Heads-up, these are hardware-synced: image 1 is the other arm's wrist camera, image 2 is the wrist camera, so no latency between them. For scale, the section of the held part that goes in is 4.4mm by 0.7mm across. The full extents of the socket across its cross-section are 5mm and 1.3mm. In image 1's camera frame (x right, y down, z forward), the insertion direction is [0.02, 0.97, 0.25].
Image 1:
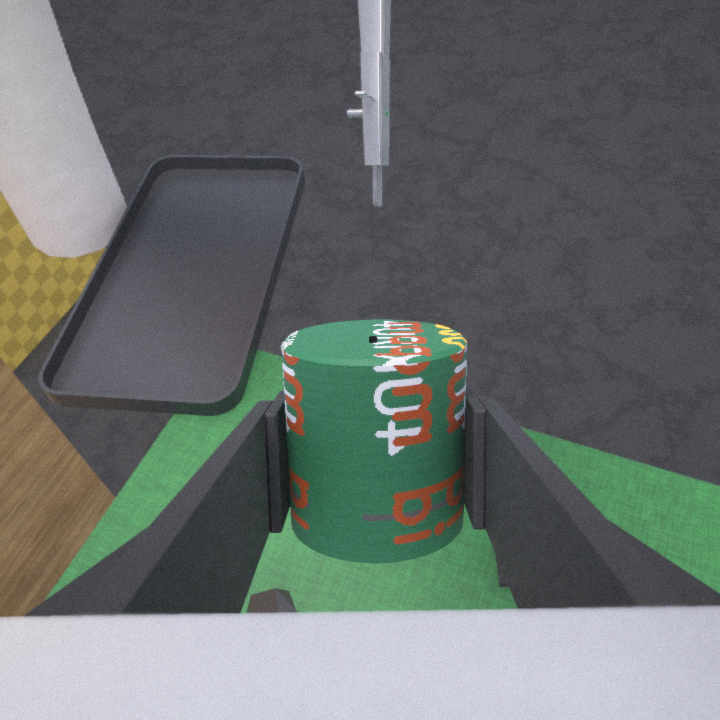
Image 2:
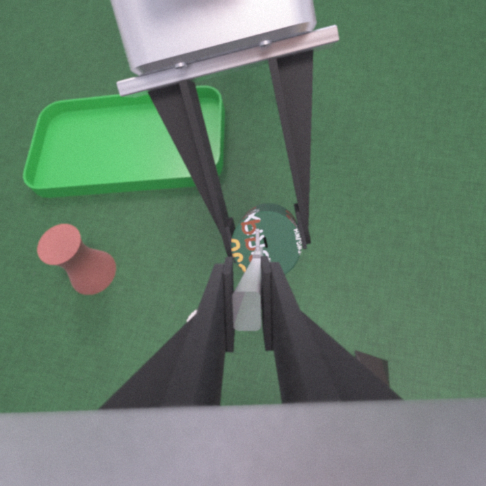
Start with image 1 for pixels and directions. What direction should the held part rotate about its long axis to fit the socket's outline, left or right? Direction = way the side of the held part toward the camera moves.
right
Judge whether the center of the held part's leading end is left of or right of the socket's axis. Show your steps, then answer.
Tip at (377, 206), socket at (373, 339)
Gap along the axis ≈ 20.8 mm
Pushed straight in, it lands at (379, 340)
Its miss has a component of 6.7 px right
Scale that way ≈ 6.29 px/mm
Offset = 6.7 / 6.29 = 1.1 mm
So: right
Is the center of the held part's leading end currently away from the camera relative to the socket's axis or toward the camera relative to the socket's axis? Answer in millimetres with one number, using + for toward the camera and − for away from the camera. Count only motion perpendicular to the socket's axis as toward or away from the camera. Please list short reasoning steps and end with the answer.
Tip at (377, 206), socket at (373, 339)
Gap along the axis ≈ 20.8 mm
Pushed straight in, it lands at (379, 340)
Its miss has a component of 0.9 px toward the camera
Scale that way ≈ 1.44 px/mm
Offset = 0.9 / 1.44 = 0.6 mm
So: 0.6
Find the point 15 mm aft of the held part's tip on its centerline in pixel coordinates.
(376, 100)
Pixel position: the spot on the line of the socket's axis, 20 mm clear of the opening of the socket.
(370, 211)
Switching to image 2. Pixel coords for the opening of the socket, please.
(265, 242)
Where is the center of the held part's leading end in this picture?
(260, 252)
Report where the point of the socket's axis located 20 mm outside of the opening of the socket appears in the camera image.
(263, 252)
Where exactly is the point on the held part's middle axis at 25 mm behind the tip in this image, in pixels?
(256, 268)
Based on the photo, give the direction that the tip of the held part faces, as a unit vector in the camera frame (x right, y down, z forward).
[0.07, -0.19, 0.98]
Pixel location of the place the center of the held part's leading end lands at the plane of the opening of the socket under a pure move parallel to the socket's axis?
(262, 241)
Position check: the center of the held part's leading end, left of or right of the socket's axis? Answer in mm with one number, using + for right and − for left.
-1.2
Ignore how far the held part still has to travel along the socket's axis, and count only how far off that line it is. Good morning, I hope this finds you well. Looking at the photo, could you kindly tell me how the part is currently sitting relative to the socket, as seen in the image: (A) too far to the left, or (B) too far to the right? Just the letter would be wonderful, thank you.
A
